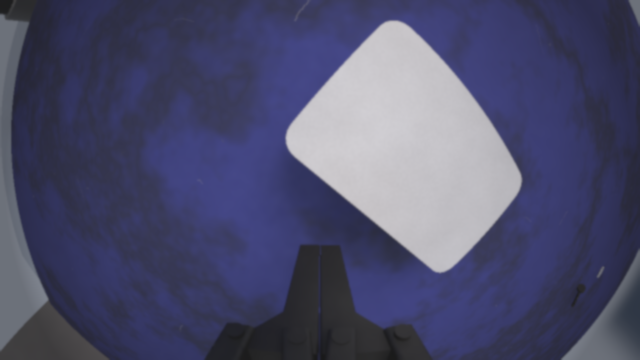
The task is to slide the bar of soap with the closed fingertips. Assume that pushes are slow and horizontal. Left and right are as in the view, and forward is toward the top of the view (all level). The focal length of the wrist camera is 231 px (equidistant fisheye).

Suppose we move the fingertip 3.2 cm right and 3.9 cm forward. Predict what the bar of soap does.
It slides along with almost no turn.

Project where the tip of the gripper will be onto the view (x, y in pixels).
(408, 169)

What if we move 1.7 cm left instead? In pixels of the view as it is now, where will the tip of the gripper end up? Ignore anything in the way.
(279, 260)

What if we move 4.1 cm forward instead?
(319, 164)

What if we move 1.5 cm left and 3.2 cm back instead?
(289, 309)
